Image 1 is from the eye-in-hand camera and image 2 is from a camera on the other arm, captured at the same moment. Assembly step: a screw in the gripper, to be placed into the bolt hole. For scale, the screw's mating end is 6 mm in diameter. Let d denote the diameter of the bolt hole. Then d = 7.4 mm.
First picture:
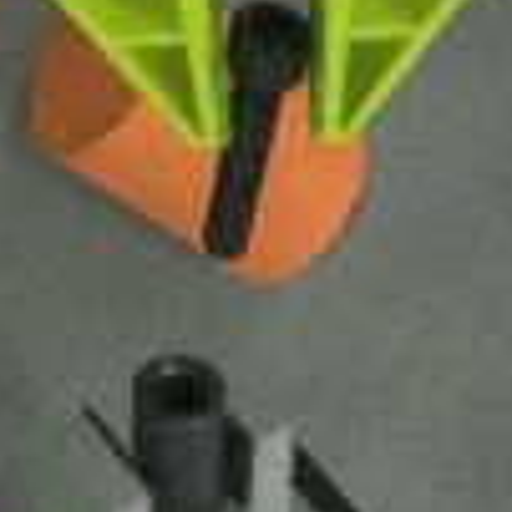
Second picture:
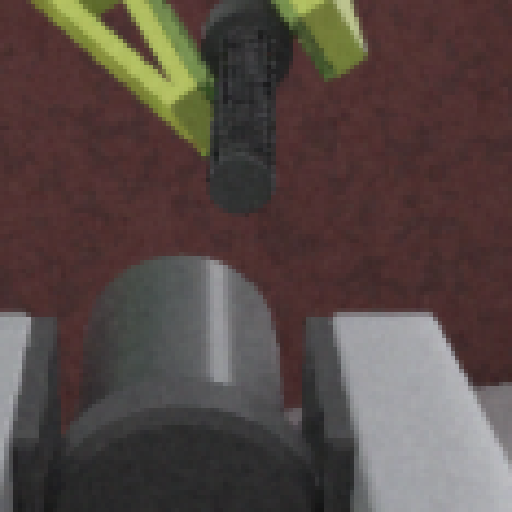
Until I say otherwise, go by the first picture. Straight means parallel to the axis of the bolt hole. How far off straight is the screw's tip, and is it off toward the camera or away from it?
4°, away from the camera
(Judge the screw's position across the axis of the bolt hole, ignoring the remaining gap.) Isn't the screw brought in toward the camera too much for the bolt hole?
No
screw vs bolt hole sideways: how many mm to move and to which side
5 mm, left
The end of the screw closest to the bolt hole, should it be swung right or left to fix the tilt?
It should be swung right.
